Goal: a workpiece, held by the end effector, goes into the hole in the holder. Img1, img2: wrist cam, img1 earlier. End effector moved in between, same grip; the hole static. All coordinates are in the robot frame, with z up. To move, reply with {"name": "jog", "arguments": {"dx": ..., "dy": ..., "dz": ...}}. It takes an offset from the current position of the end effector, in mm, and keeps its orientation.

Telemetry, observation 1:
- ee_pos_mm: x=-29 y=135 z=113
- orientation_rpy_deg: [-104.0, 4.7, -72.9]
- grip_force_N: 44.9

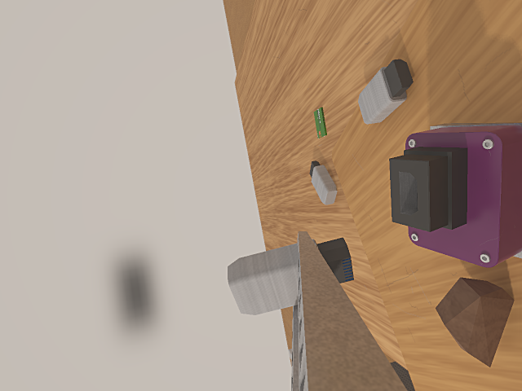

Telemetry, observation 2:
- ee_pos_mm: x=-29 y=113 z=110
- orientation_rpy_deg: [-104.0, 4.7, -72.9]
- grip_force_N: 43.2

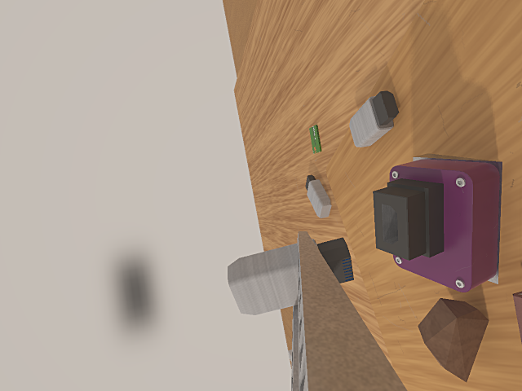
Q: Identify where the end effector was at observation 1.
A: x=-29 y=135 z=113

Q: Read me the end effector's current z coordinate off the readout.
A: 110

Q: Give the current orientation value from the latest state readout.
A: [-104.0, 4.7, -72.9]
